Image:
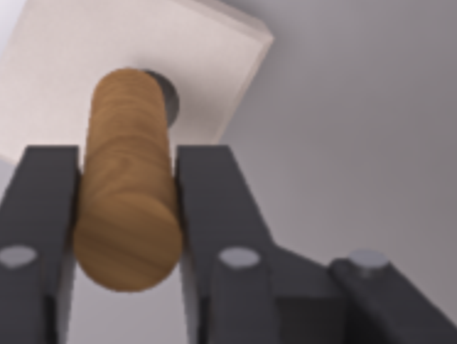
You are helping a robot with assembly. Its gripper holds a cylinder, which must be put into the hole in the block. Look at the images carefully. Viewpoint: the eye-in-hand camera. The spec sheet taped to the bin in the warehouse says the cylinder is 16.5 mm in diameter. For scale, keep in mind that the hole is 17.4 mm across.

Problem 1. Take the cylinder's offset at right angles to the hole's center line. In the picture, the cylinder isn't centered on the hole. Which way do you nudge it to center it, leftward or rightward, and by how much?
Rightward, 4 mm
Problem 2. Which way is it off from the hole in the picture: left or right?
Left
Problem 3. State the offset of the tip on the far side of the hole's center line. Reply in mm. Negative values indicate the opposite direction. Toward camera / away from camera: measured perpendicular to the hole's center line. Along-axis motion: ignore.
-4
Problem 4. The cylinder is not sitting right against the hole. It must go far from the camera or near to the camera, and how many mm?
Far from the camera, by 4 mm.
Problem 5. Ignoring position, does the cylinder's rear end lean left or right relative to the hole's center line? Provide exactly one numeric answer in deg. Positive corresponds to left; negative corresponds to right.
0
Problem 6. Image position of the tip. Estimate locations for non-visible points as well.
(127,102)
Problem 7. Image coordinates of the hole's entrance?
(143,105)
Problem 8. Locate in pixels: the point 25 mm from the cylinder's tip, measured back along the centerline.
(127,139)
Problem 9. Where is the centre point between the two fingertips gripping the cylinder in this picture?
(127,185)
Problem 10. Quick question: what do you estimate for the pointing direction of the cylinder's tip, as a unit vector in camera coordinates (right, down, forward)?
[0.04, -0.30, 0.95]
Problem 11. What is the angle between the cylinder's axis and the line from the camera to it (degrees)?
17
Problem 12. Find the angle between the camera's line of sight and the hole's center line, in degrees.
17
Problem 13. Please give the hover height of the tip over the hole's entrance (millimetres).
10
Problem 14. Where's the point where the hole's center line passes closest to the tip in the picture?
(143,117)
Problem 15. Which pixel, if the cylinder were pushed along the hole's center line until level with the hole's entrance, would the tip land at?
(127,91)
